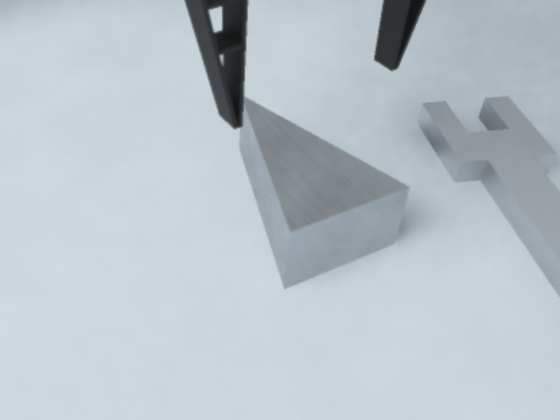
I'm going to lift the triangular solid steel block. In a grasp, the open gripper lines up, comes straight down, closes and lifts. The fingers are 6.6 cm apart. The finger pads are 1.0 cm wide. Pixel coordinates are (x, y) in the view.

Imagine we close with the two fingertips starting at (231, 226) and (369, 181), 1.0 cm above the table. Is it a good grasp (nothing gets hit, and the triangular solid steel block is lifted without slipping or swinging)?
Yes.
